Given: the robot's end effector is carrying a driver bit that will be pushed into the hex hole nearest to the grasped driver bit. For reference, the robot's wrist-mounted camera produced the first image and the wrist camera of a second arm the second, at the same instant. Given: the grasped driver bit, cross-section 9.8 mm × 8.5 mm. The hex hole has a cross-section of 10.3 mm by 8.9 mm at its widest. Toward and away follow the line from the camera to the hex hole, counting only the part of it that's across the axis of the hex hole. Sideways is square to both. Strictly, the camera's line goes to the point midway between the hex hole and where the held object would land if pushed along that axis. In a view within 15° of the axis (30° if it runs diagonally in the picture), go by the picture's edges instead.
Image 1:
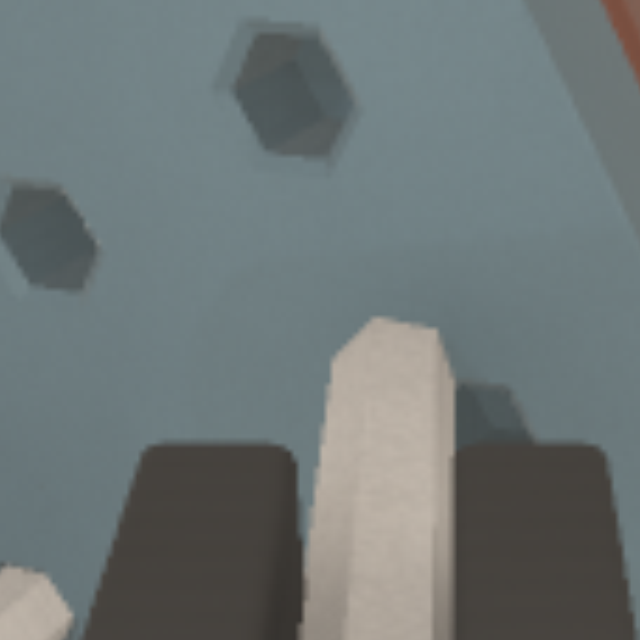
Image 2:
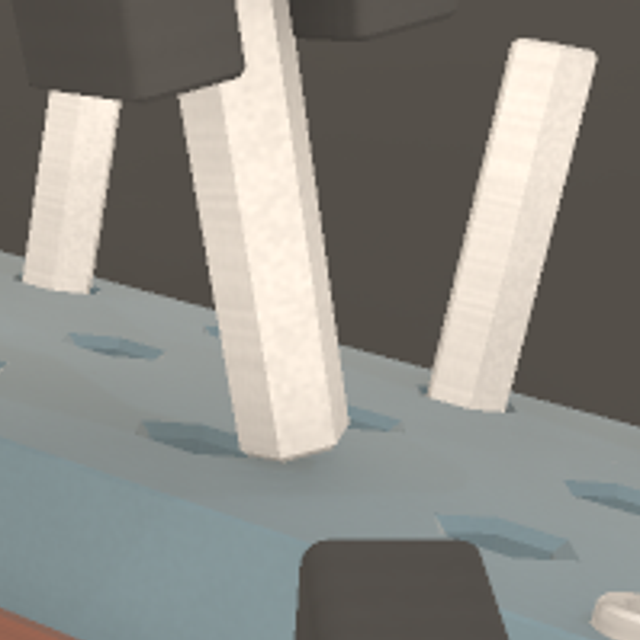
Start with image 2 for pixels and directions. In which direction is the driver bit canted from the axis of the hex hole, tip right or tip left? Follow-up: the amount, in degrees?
Right, 20°
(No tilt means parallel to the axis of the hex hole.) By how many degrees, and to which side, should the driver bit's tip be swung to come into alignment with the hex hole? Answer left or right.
20 degrees, left
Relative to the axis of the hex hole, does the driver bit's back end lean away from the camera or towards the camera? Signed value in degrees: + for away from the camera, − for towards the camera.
-9
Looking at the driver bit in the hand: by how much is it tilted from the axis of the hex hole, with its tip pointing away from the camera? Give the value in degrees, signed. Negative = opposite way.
9
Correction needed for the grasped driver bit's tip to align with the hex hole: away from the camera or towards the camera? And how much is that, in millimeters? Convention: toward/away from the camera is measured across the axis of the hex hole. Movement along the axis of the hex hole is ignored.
Away, 2.5 mm
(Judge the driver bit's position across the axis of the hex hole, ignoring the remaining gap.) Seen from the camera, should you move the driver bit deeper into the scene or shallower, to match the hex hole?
Deeper
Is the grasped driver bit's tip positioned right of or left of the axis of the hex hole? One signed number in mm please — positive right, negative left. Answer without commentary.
8.4
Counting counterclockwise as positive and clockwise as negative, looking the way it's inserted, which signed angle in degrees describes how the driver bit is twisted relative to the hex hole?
-14°
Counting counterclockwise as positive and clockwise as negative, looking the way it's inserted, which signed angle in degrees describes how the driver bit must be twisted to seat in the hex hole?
14°
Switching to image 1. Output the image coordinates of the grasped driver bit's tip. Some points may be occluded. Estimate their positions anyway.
[394, 367]
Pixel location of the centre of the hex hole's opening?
[472, 443]
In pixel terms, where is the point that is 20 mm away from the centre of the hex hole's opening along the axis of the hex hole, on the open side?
[371, 562]
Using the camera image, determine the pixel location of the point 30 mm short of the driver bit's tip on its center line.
[380, 585]
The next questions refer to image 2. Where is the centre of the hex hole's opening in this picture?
[199, 438]
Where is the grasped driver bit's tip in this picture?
[295, 443]
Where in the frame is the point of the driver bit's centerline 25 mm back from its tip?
[249, 149]
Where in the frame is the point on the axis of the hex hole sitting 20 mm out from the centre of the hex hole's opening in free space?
[243, 207]
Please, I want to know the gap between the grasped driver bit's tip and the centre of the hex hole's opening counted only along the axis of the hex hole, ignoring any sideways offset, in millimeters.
1.7 mm
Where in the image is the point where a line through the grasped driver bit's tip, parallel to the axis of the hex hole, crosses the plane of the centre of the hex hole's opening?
[291, 462]
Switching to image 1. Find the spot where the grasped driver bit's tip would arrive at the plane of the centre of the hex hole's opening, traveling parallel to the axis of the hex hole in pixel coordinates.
[403, 359]
